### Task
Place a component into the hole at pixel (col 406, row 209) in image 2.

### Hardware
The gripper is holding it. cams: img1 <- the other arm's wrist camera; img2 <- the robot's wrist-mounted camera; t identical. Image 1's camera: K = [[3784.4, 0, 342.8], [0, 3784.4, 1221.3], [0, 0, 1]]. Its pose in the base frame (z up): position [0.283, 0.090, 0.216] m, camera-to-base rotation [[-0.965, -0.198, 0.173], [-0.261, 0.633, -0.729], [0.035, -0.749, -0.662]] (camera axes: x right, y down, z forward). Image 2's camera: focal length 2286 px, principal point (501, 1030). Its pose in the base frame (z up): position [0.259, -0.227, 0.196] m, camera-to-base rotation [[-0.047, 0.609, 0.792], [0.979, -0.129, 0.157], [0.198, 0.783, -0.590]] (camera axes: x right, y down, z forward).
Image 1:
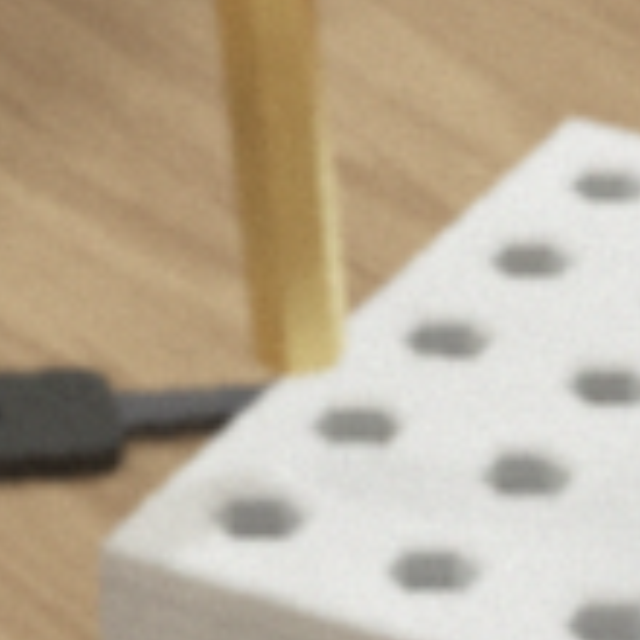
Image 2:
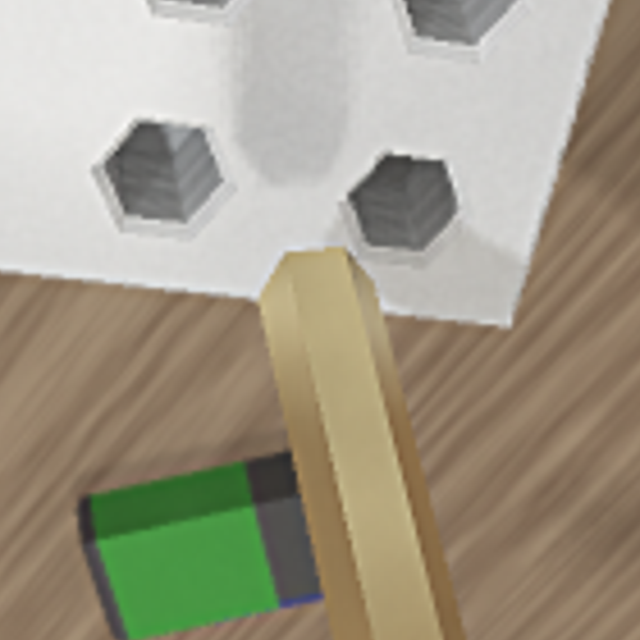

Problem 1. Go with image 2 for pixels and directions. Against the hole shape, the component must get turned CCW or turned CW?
CW
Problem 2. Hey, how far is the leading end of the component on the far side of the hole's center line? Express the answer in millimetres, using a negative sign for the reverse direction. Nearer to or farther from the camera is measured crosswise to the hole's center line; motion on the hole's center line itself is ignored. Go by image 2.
-3
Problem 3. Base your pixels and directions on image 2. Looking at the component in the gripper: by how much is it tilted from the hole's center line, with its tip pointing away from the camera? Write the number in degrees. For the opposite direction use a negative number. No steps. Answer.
-7
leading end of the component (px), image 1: (302, 360)
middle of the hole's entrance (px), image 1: (259, 511)
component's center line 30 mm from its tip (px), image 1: (270, 40)
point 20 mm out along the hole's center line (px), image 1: (264, 310)
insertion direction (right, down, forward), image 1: [-0.03, 0.75, 0.66]
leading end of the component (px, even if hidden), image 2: (315, 285)
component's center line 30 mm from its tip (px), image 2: (387, 587)
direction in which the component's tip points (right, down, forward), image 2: [-0.20, -0.85, 0.49]
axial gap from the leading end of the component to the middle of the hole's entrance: 11 mm
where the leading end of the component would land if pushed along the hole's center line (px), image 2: (294, 203)
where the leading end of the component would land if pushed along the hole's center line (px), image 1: (299, 465)
